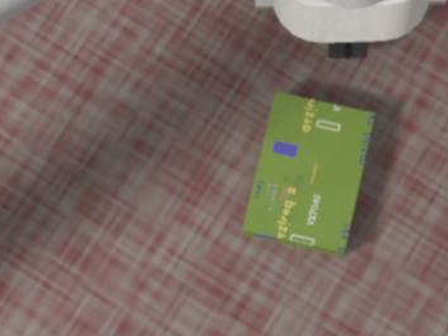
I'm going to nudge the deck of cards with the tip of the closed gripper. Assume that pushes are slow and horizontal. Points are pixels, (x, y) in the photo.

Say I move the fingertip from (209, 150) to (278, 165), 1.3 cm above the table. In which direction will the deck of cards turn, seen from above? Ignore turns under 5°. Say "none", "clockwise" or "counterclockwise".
none
